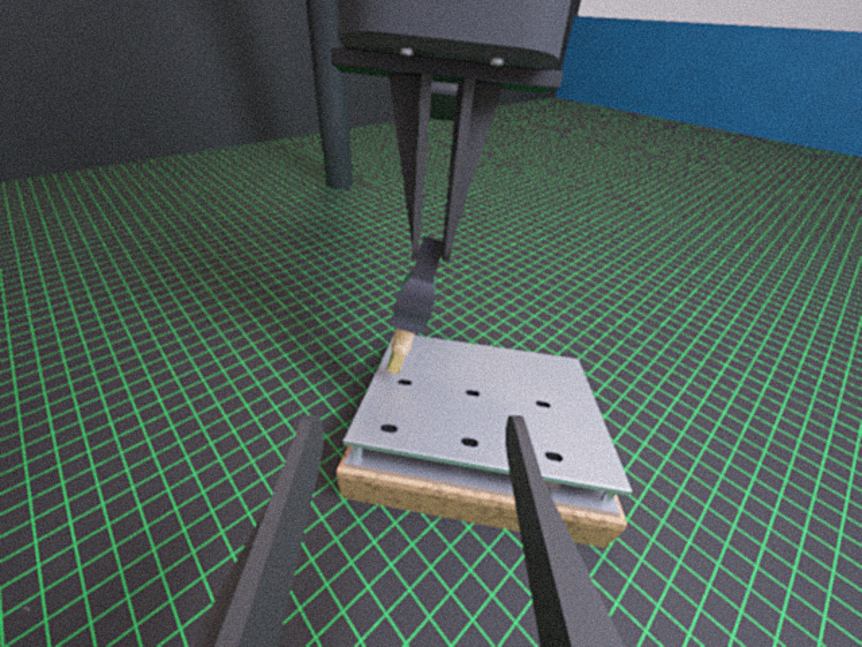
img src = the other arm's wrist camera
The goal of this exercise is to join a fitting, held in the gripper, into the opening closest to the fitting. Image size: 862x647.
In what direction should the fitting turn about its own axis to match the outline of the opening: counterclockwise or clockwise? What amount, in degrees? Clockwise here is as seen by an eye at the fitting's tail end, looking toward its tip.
Hard to tell from this view: somewhere between 15 deg clockwise and 23 deg counterclockwise. I'd look again from closer, or from another side.
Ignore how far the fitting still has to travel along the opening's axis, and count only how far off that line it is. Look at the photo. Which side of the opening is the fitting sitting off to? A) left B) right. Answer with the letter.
A
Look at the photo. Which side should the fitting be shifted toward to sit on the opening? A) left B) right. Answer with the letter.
B
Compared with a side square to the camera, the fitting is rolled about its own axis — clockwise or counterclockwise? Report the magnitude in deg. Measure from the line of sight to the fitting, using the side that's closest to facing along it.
Can't tell exactly from this view: probably between 16 deg clockwise and 22 deg counterclockwise. A closer look or another angle would help.
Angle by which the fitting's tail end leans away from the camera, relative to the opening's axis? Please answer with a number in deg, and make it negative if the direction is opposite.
-1
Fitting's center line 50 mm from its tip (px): [415, 298]
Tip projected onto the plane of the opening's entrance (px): [392, 380]
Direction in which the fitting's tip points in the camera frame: [-0.29, 0.84, 0.45]
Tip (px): [393, 370]
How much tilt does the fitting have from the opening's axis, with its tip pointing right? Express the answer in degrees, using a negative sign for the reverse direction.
-12
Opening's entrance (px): [404, 382]
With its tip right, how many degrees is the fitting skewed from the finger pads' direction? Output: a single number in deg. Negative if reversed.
-12
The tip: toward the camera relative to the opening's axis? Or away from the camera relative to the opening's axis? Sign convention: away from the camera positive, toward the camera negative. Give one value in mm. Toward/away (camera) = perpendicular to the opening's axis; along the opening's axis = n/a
1.4
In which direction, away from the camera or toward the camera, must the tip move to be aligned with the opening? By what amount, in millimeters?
Toward, 1.4 mm
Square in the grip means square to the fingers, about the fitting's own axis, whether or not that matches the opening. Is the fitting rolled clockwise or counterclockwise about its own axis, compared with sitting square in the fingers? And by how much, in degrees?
Can't tell exactly from this view: probably between 40 deg clockwise and 2 deg clockwise. A closer look or another angle would help.
